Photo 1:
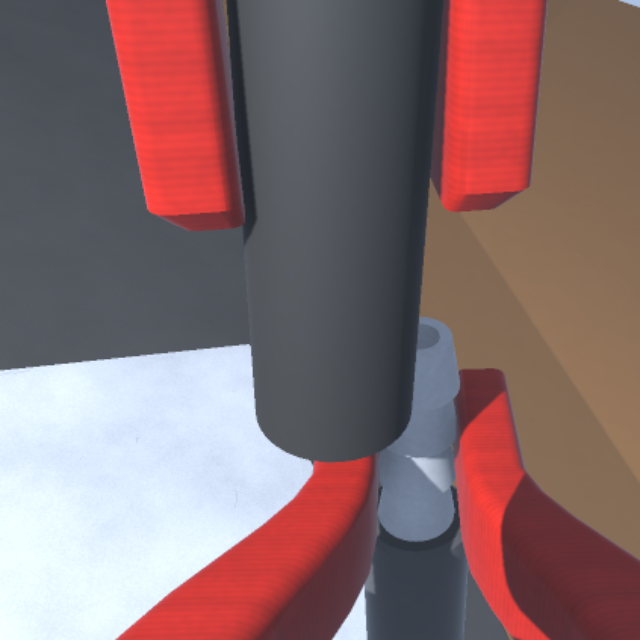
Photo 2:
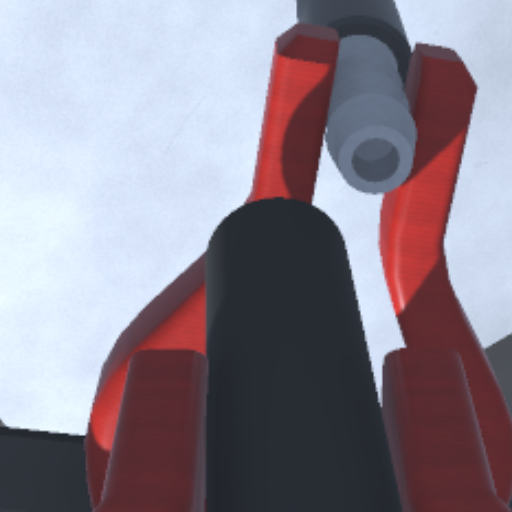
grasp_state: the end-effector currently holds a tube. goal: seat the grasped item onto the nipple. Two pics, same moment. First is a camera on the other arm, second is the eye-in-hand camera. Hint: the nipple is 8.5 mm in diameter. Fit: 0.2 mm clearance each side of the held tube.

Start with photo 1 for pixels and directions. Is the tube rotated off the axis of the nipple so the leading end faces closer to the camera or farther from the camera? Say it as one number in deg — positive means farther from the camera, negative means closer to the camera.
1.6
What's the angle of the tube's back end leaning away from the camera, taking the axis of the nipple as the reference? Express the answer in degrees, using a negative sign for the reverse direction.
-1.6
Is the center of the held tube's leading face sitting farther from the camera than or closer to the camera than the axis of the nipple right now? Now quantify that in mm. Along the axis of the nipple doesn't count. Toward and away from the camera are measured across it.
10.5 mm closer
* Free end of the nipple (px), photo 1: [417, 336]
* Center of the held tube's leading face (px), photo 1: [334, 408]
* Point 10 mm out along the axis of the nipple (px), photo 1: [418, 244]
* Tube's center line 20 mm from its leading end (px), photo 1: [335, 193]
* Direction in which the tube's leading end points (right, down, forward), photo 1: [-0.08, 0.82, 0.57]
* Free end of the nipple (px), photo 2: [375, 160]
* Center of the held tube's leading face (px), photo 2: [276, 258]
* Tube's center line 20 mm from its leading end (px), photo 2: [290, 387]
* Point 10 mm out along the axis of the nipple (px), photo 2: [385, 208]
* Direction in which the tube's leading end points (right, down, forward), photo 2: [-0.13, -0.48, 0.87]
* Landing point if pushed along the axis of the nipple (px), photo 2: [276, 255]
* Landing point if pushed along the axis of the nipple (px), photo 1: [335, 412]
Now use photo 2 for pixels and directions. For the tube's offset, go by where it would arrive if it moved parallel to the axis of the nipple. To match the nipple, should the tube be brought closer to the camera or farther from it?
Closer
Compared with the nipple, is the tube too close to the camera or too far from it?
Too far
